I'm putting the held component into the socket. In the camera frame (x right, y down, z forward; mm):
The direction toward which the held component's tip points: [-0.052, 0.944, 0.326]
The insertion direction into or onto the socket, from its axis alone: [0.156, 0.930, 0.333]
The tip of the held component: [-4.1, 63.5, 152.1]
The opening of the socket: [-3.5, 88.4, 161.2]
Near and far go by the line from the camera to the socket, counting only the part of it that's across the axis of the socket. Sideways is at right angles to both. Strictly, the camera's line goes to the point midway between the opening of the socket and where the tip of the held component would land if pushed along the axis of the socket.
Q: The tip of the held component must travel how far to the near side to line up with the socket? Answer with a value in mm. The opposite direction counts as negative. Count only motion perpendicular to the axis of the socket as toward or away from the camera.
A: -0.9
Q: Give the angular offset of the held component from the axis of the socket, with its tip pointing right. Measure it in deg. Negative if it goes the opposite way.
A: -11.9
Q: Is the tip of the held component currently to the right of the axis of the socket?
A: Yes
